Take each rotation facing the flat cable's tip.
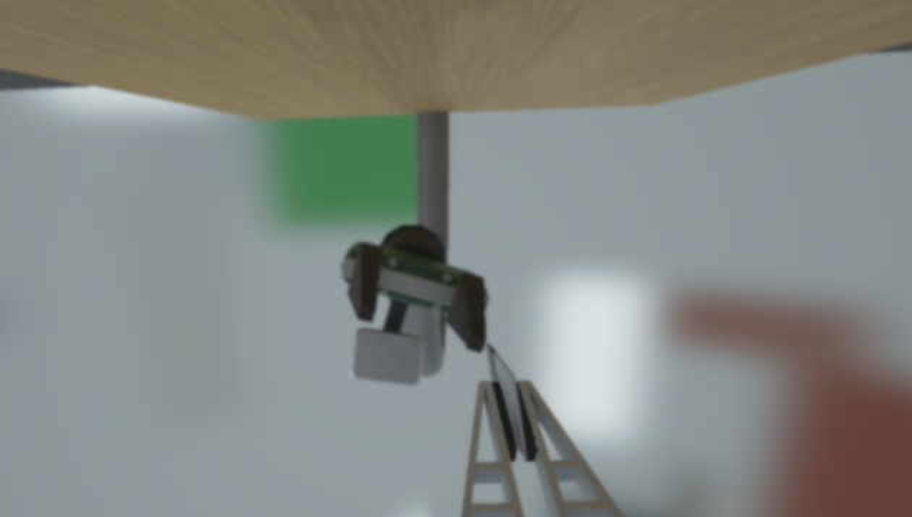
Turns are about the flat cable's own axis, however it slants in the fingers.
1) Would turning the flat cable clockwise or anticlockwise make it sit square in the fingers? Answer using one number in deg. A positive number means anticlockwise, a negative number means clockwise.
9
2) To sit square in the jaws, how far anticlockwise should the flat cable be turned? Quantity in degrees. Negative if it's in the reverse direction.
9
